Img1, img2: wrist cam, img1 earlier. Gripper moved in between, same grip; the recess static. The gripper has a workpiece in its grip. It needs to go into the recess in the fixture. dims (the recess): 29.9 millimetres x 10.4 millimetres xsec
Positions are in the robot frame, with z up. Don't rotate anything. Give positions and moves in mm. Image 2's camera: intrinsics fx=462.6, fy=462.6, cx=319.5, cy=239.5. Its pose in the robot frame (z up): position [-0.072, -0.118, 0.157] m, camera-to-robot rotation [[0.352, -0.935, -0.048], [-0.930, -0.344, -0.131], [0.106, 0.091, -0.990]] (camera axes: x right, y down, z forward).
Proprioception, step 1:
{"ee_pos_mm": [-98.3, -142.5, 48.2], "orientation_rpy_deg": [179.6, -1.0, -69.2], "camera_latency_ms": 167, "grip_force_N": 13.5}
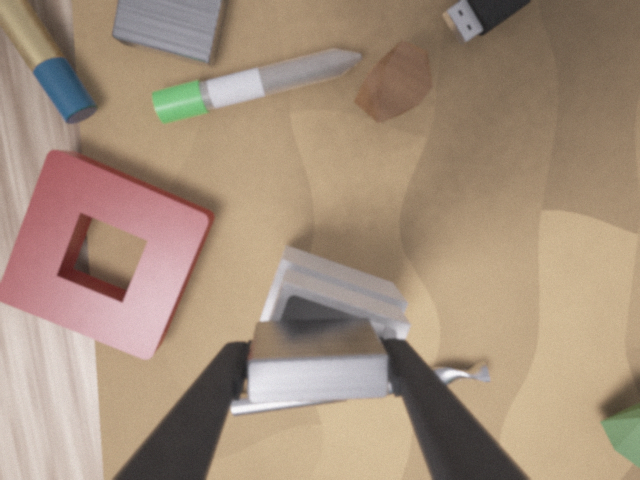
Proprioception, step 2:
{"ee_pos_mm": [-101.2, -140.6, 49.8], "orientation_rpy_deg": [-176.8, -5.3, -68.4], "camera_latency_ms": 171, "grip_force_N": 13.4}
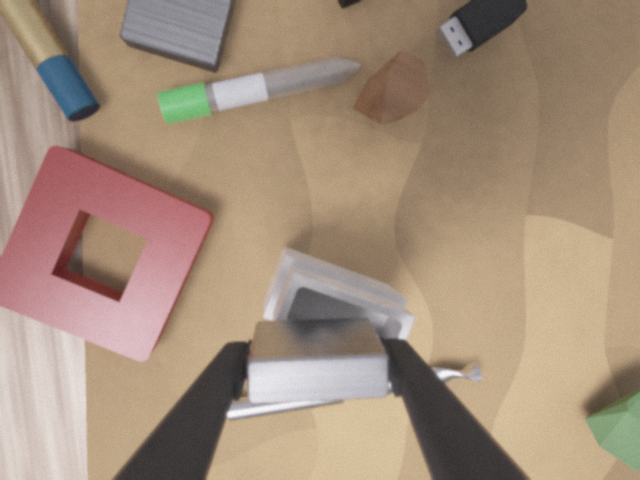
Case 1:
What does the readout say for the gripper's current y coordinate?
-140.6
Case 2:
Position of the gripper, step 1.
[-98.3, -142.5, 48.2]
